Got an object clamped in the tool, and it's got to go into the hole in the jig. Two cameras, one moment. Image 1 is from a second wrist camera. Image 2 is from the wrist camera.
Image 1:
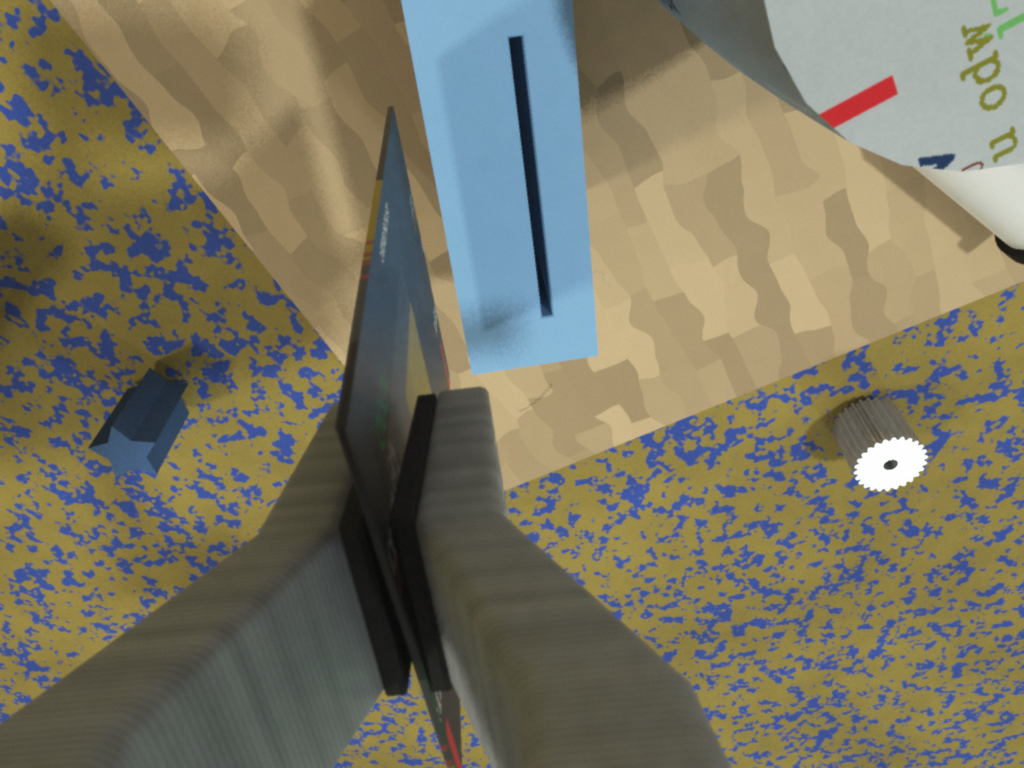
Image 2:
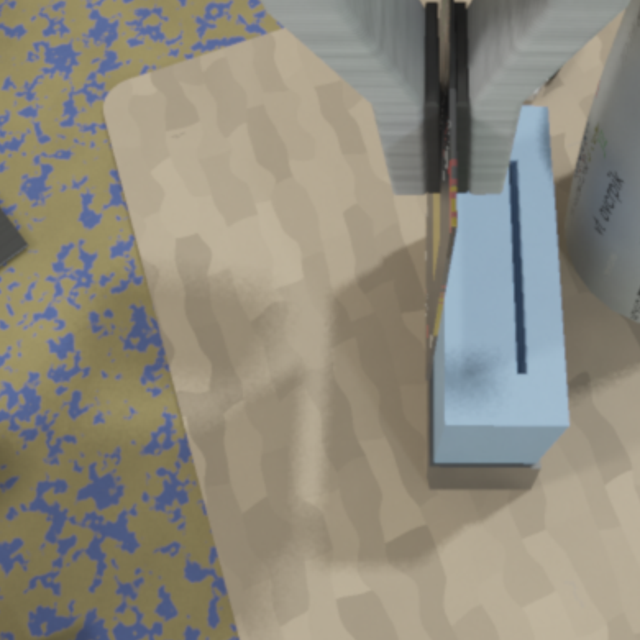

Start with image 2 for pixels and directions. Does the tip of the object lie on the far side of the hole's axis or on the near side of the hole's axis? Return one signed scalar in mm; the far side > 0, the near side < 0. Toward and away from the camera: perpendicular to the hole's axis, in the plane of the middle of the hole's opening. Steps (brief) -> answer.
Image 2: leading end at (428, 264), hole at (517, 260)
Image 1: leading end at (422, 254), hole at (532, 191)
Let g be the gap along the axis, d the offset away from image 2's camera, and s the offset to the right in image 2
s ≈ -20.3 mm
In image 2 it looks -8.0 mm out along the axis: 0.38 g + 0.92 d + 0.11 s = -8.0
In image 1 it looks 4.7 mm out along the axis: 0.38 g - 0.85 d + 0.37 s = 4.7
Solving: g = 9.4 mm, d = -10.2 mm
Final answer: -10.2
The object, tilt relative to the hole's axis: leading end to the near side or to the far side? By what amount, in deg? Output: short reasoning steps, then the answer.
If it were straight, the object would be seen about 21° from end-on
It's seen about 21° from end-on
Its rear end leans 21 - 21 = 0°
Final answer: 0 degrees
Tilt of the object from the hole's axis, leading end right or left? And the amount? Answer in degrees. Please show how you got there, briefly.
Leading end at (428, 264)
50 mm back along its center line: (439, 168)
If it were straight, that would be at (440, 168)
The difference has a component of 0.7 px left
At about 5.4 px/mm, that's 0.7 / 5.4 = 0.1 mm
Its rear end leans asin(0.1 / 50) = 0° that way
Final answer: 0 degrees
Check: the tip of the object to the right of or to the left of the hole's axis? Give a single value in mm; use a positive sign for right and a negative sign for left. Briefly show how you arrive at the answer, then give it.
Leading end at (428, 264), hole at (517, 260)
Gap along the axis ≈ 9.3 mm
Pushed straight in, it lands at (426, 278)
Its miss has a component of 84.0 px left
Scale that way ≈ 4.13 px/mm
Offset = 84.0 / 4.13 = 20.3 mm
Final answer: -20.3
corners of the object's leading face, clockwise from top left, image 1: (389, 114), (395, 113), (448, 367), (443, 368)
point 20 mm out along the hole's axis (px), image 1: (545, 235)
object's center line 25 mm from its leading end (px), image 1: (420, 322)
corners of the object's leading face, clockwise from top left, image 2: (426, 166), (430, 166), (429, 374), (425, 374)
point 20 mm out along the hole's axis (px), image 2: (528, 229)
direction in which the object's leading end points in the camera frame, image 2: [-0.04, 0.46, 0.89]
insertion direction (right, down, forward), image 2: [-0.05, 0.46, 0.89]
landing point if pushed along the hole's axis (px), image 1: (422, 233)
